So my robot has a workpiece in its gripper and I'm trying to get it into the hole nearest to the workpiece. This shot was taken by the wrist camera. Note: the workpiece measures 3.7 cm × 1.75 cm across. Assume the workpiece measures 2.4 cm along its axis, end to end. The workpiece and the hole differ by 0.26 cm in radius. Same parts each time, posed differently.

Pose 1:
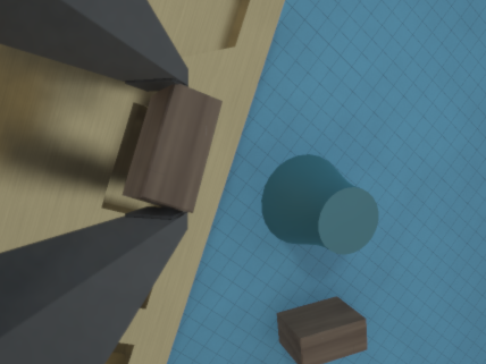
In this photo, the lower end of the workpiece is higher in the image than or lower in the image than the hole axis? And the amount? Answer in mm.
5.8 mm higher
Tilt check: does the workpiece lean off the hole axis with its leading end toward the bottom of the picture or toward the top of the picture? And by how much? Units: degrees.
12 degrees down

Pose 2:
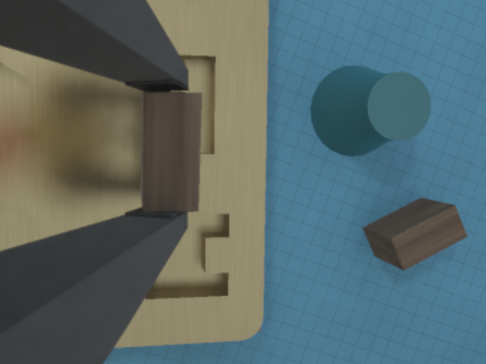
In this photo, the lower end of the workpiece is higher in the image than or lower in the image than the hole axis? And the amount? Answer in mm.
15.9 mm lower
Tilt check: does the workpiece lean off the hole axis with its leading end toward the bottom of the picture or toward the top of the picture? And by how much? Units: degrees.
6 degrees up

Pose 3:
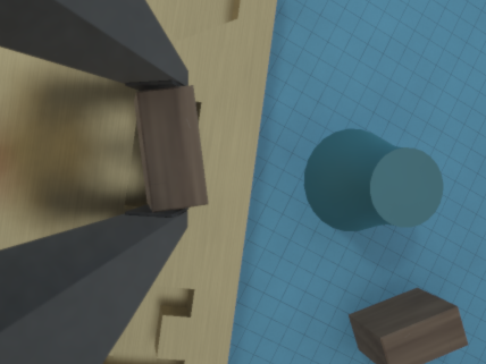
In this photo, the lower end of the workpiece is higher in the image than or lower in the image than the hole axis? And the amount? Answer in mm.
2.2 mm higher
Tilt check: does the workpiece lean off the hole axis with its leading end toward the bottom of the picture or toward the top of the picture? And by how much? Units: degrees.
0 degrees

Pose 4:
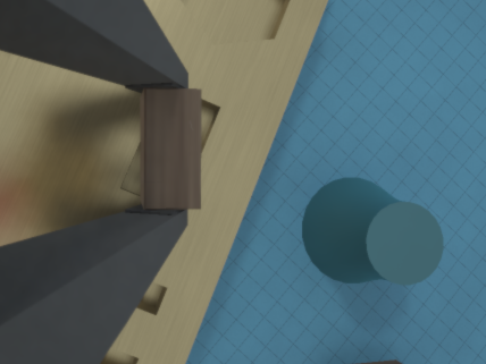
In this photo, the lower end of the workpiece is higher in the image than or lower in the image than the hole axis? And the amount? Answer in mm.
0.9 mm lower
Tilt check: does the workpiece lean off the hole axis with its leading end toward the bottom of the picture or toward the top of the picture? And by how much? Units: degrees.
4 degrees up
